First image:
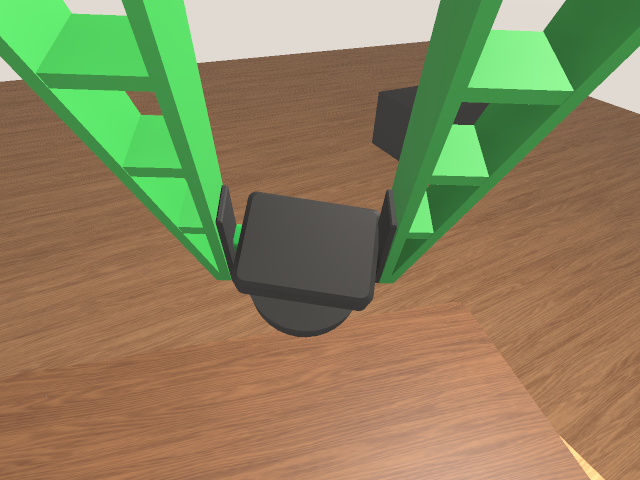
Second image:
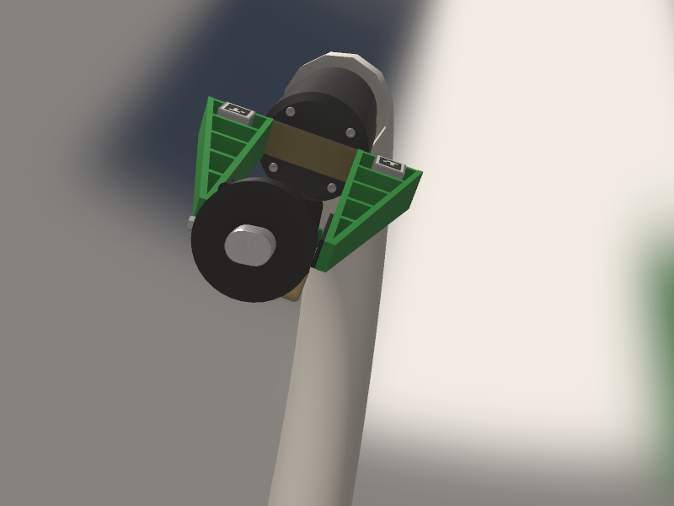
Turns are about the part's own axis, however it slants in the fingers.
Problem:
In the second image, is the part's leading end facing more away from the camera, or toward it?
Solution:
toward

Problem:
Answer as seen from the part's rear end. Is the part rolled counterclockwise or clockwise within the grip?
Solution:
clockwise

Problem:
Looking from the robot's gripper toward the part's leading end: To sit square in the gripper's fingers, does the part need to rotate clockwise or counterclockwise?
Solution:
counterclockwise

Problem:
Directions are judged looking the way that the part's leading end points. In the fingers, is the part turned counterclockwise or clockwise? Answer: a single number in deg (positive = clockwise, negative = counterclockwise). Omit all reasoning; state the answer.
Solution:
7.4

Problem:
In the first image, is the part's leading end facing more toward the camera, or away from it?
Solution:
away

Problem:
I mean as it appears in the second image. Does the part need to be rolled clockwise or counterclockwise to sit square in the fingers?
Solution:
clockwise
